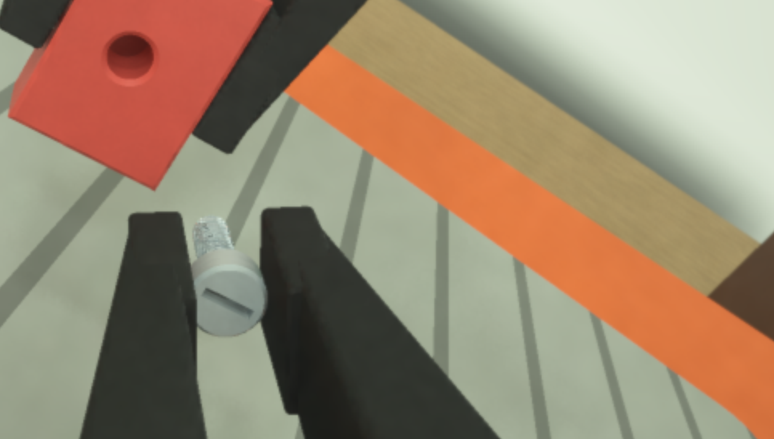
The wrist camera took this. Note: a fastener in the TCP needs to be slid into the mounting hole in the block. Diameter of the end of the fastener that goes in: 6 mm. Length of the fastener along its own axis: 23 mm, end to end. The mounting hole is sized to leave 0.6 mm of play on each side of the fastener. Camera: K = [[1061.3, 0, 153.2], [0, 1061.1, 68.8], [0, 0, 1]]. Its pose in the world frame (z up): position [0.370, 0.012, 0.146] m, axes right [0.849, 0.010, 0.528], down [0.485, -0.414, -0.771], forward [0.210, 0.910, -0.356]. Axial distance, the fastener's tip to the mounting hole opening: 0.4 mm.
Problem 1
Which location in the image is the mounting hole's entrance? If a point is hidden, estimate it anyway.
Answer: [130, 58]
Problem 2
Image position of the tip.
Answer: [210, 231]
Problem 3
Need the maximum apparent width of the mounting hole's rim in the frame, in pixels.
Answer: 48
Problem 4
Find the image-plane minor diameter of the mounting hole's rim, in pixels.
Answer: 45
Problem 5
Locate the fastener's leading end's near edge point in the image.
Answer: [207, 215]
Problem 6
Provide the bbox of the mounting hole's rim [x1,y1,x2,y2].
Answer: [106, 36, 153, 81]
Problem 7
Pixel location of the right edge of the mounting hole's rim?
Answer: [153, 54]
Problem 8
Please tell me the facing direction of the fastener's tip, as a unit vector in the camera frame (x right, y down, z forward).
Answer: [-0.06, -0.29, 0.95]
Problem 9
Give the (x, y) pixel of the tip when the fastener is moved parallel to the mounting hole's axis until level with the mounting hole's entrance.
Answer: [210, 230]
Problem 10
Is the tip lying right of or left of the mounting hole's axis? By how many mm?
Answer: 7 mm right
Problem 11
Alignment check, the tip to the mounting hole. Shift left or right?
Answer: left
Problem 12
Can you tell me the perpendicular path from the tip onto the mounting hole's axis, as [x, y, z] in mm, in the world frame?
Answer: [-25.9, 2.1, 17.9]
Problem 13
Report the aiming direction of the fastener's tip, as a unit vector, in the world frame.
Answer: [0.01, 0.99, -0.14]
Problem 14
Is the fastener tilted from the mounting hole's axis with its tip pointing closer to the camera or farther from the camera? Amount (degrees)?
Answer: 1.6° farther
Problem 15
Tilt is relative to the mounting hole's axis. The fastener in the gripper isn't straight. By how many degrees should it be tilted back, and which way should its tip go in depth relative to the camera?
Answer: 1.6°, tip toward the camera
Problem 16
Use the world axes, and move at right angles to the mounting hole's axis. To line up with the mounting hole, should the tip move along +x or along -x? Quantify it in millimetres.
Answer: 26 mm -x
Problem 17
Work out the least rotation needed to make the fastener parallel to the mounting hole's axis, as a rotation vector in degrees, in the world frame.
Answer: [1, 0, 1]
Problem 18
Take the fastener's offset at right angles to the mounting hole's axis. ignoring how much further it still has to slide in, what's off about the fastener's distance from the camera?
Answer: it's too far
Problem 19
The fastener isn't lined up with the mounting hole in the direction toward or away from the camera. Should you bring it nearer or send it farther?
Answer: Nearer
